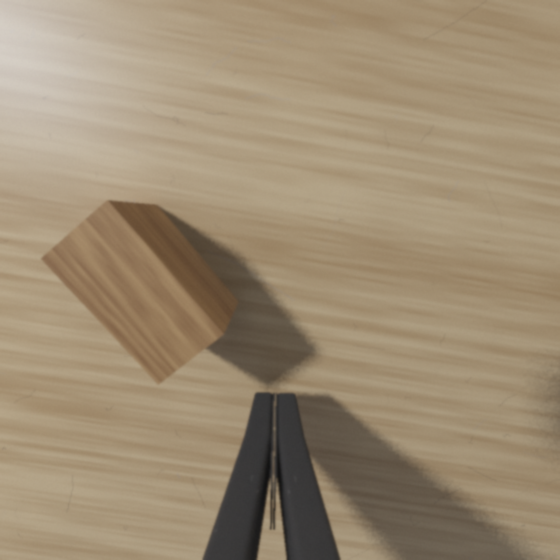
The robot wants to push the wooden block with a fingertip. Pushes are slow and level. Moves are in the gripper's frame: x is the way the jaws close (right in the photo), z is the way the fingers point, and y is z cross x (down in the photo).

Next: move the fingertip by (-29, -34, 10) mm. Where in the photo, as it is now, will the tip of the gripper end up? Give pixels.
(188, 312)

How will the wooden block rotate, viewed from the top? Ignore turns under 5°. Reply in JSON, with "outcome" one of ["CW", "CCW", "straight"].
{"outcome": "straight"}

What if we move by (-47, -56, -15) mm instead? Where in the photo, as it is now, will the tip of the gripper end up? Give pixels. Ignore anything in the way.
(78, 288)

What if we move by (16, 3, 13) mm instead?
(316, 391)

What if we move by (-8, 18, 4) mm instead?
(253, 438)

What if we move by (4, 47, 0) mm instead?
(283, 495)
